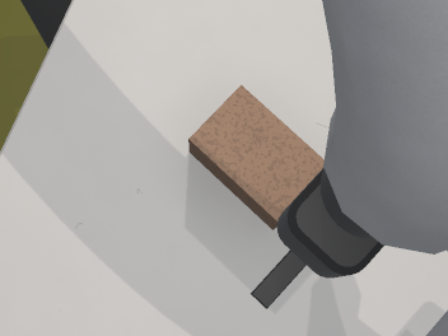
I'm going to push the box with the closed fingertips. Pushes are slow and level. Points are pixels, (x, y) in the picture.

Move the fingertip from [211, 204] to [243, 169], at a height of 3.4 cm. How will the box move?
It slides along with almost no turn.
